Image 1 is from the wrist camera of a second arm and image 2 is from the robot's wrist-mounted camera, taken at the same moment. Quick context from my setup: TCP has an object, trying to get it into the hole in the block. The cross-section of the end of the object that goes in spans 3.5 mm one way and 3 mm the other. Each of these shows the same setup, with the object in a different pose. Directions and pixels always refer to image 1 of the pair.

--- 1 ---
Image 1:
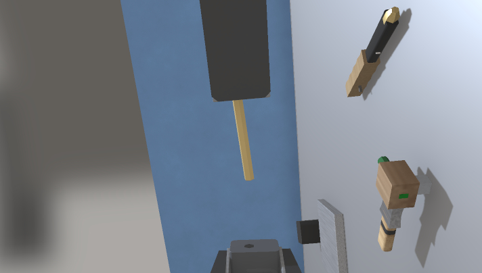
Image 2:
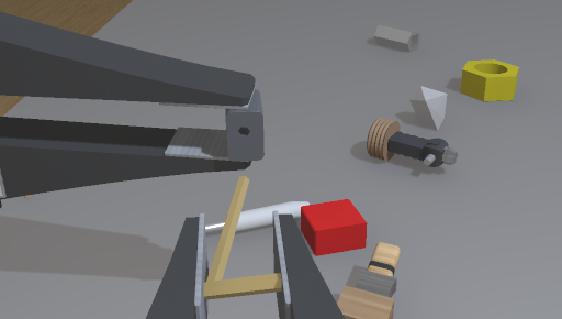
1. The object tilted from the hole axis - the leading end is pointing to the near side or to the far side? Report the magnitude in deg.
10° to the far side
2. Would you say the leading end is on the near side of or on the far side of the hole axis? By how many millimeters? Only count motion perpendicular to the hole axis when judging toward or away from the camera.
1.0 mm to the near side
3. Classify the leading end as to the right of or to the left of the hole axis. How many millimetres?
1.1 mm right
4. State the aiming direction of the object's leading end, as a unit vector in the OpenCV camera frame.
[0.15, 0.93, 0.33]

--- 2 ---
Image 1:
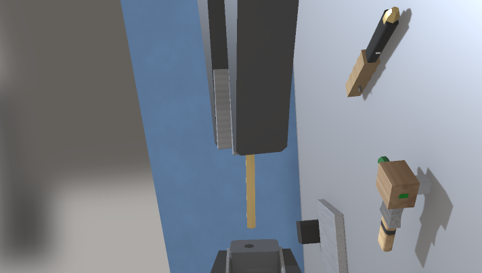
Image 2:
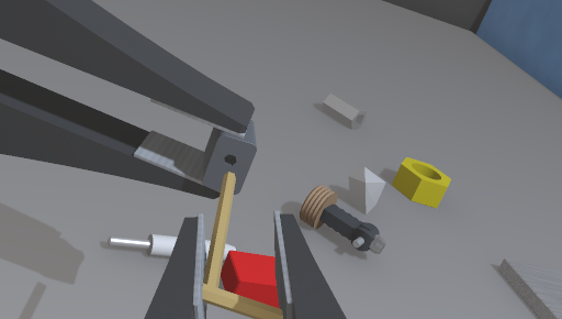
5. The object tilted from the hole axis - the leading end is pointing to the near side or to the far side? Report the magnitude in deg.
6° to the far side
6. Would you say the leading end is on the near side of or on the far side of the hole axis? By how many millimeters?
0.2 mm to the far side
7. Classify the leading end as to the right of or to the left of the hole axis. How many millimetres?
1.0 mm right
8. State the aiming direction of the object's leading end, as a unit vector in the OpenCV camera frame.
[0.03, 0.96, 0.27]
